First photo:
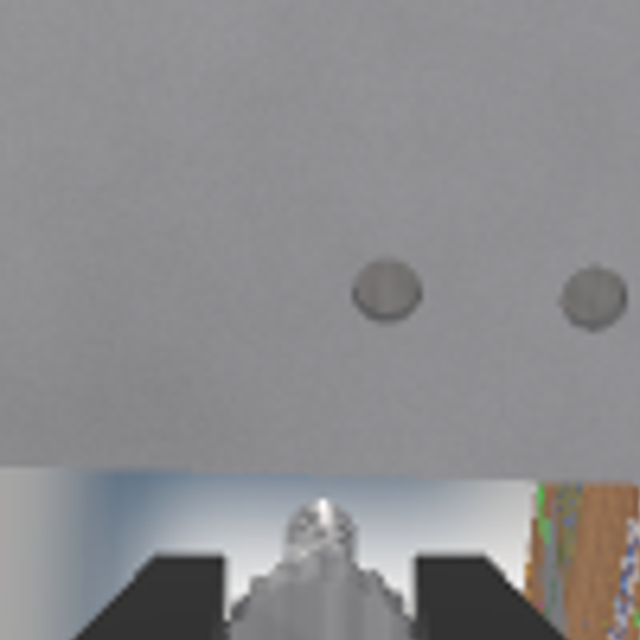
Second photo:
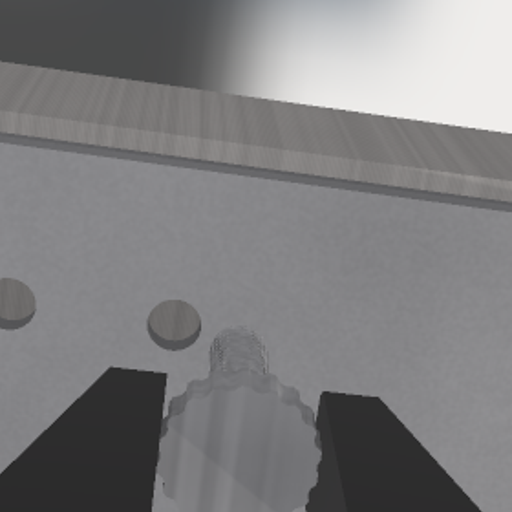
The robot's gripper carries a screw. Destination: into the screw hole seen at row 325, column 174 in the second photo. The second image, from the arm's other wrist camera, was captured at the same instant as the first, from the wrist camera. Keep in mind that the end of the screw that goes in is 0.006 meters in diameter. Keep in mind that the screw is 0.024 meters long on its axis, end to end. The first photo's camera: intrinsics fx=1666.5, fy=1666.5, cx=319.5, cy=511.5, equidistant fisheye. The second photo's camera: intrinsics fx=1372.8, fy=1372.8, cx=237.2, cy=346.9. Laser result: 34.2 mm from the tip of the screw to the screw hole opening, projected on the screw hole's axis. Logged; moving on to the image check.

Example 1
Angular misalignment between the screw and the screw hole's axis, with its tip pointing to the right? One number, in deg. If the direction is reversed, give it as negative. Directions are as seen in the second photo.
2
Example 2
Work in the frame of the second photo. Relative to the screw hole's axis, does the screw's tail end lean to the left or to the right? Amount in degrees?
2° left
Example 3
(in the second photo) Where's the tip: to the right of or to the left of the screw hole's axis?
Right
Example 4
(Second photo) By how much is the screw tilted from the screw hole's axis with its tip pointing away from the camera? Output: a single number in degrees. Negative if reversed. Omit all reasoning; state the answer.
-2
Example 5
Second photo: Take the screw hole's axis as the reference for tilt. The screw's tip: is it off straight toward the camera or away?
Toward, by 2°.
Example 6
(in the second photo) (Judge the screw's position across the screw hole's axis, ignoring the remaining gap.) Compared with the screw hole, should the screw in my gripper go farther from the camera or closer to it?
It should go farther from the camera.
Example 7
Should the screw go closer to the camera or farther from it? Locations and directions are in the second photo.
Farther
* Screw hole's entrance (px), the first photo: (387, 291)
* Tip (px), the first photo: (320, 532)
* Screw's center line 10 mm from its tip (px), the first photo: (320, 582)
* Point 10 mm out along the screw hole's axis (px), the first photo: (388, 323)
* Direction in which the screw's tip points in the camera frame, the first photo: [0.00, -0.39, 0.92]
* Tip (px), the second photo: (238, 351)
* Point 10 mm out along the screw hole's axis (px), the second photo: (172, 353)
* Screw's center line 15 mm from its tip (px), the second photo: (238, 415)
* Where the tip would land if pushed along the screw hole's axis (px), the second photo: (230, 252)
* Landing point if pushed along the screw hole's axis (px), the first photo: (327, 387)
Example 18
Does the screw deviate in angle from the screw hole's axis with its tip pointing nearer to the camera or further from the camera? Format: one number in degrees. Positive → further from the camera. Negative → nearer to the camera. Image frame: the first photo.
2
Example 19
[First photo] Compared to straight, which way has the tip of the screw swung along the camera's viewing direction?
Away from the camera
